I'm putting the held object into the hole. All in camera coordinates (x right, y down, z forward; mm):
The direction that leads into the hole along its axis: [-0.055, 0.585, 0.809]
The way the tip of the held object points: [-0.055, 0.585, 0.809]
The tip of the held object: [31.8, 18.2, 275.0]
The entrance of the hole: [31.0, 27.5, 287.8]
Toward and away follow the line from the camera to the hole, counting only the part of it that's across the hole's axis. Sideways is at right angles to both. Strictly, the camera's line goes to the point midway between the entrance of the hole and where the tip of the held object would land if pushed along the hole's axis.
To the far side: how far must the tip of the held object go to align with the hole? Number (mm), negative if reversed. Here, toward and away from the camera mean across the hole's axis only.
0
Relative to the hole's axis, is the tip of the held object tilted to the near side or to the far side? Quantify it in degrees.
0°
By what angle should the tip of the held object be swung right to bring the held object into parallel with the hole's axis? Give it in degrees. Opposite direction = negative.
0
